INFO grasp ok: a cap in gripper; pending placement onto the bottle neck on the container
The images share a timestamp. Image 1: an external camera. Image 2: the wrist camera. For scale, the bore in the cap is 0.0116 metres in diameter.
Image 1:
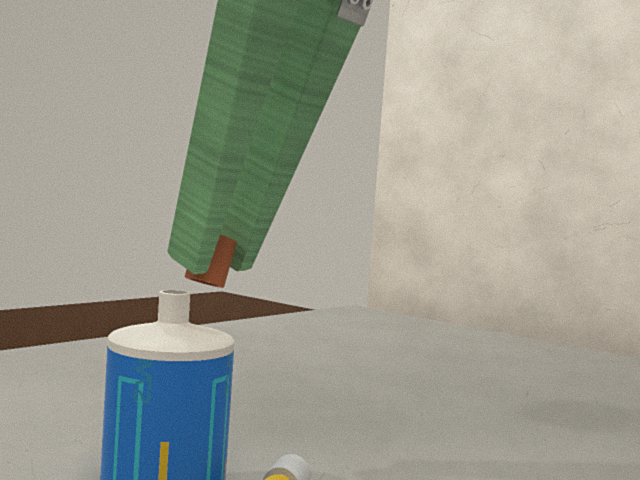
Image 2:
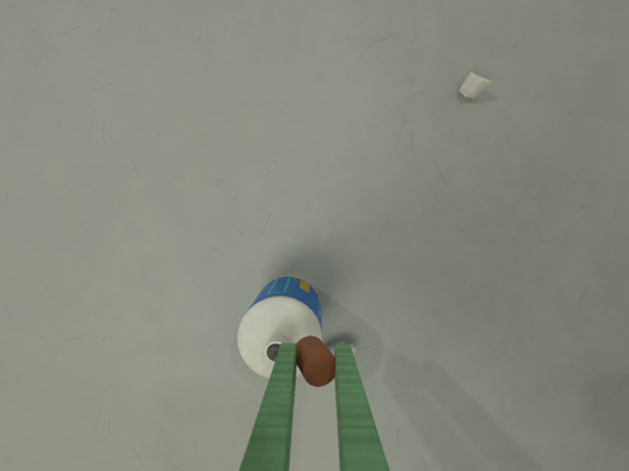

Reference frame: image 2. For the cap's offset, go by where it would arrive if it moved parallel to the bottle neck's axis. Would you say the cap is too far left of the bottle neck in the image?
No

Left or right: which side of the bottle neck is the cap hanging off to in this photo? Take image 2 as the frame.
right

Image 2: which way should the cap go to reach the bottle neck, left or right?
left

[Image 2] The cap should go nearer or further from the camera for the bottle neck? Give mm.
Further, 4.2 mm.

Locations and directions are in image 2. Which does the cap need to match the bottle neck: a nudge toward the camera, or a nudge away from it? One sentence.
It needs a nudge away from the camera.

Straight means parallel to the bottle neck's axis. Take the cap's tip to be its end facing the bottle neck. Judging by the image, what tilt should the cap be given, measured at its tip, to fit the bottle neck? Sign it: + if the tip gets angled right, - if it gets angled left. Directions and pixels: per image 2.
17°
